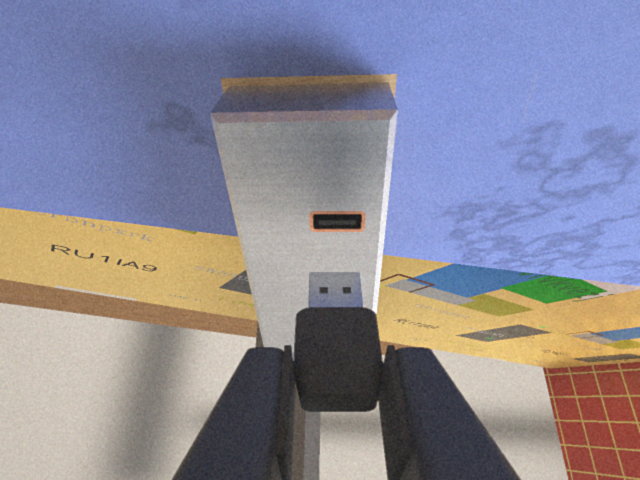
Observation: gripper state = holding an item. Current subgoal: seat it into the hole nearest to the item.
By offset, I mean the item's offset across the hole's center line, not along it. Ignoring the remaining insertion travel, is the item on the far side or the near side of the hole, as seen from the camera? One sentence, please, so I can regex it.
It is on the far side.

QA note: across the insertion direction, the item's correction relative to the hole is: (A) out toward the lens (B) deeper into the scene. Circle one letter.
A

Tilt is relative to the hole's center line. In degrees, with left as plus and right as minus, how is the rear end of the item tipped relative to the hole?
-2.2°

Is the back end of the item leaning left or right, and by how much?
Right, 2.2°

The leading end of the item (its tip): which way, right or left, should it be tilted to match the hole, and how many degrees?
Right, 2.2°

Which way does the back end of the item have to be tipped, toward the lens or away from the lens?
Toward the lens

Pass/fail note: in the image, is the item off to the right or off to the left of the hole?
Off to the left
